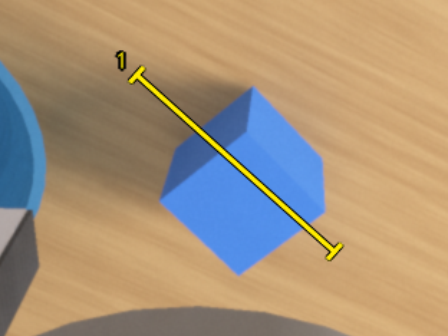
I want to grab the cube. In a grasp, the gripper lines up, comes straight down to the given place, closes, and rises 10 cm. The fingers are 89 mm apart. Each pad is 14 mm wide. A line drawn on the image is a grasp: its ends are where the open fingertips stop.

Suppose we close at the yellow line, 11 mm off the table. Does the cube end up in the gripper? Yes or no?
Yes
